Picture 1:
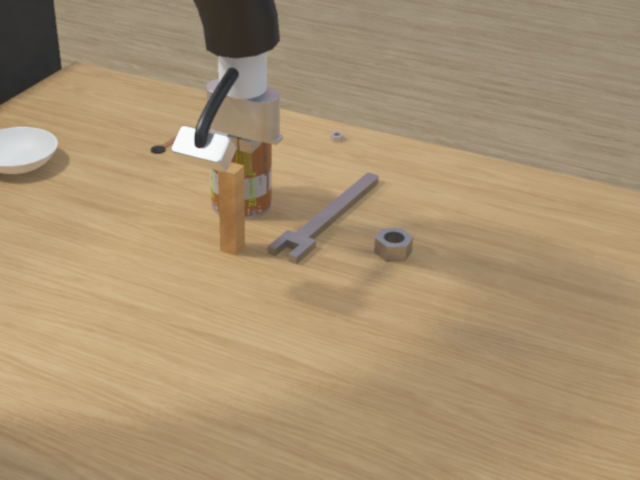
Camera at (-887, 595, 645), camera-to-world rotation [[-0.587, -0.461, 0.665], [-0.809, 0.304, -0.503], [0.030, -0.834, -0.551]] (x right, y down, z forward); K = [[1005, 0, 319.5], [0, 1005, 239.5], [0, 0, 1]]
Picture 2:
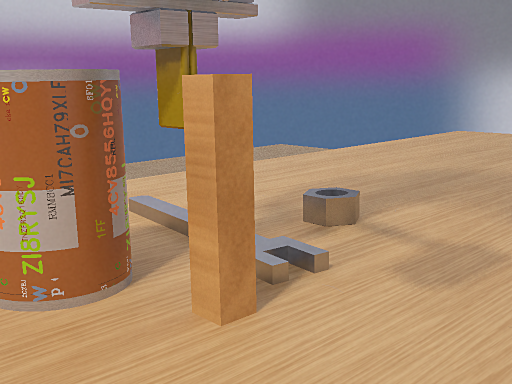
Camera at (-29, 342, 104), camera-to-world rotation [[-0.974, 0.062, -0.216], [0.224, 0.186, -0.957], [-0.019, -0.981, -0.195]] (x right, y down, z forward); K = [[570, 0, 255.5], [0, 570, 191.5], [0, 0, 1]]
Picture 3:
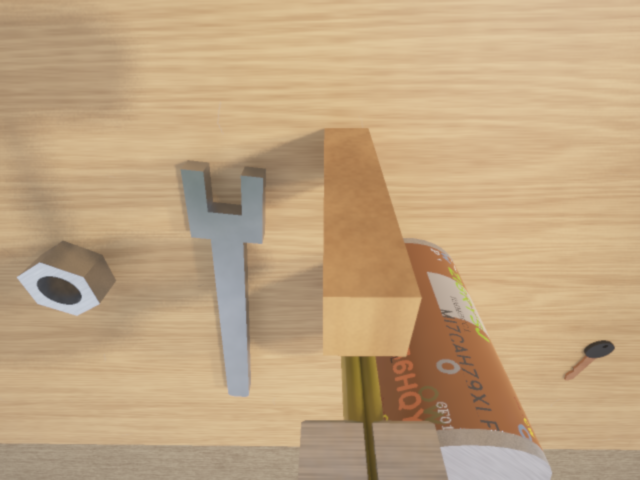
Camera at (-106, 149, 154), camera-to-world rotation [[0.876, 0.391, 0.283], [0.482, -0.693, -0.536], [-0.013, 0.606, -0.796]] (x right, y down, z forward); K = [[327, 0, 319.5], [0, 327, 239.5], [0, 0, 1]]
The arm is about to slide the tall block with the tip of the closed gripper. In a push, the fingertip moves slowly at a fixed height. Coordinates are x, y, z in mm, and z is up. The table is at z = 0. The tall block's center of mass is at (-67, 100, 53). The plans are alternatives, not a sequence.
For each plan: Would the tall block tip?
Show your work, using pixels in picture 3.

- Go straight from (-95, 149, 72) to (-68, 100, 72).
Center of mass: (352, 207)
Path: (371, 26) to (355, 239)
The push is 72 mm up, and the edge of the base is 11 mm past the center of mass.
Tipping takes table friction over about 0.2, and most tables have more.
Answer: Yes

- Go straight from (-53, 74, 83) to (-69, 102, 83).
Center of mass: (352, 207)
Path: (353, 326) to (360, 254)
The push is 83 mm up, and the edge of the base is 11 mm past the center of mass.
Tipping takes table friction over about 0.1, and most tables have more.
Answer: Yes
